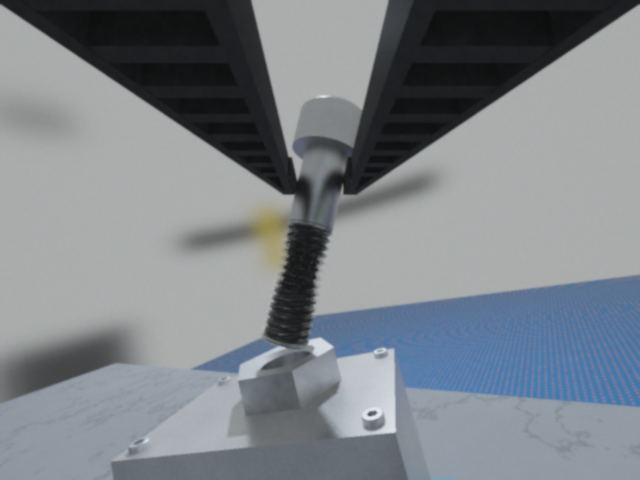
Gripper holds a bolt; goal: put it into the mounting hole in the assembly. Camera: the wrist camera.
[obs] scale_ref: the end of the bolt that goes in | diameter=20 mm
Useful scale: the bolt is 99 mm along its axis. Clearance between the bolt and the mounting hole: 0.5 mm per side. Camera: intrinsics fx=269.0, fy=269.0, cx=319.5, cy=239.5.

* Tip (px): (284,341)
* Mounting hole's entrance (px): (284,356)
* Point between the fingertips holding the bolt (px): (319,187)
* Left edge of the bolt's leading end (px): (262,337)
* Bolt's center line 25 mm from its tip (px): (298,279)
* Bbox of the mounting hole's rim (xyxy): [258, 346, 309, 367]
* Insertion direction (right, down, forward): [0.25, 0.96, -0.12]
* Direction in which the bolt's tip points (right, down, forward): [-0.21, 0.97, -0.12]
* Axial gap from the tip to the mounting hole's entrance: 6 mm
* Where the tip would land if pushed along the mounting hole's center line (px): (288,355)
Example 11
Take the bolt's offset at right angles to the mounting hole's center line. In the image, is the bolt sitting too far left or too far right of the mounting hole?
Right
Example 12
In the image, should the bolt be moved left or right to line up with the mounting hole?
Left
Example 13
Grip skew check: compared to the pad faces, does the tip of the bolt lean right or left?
Left
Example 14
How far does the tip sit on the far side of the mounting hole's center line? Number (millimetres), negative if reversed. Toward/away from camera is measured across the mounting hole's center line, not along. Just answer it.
-1
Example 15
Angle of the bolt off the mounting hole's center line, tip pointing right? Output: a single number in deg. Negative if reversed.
-26
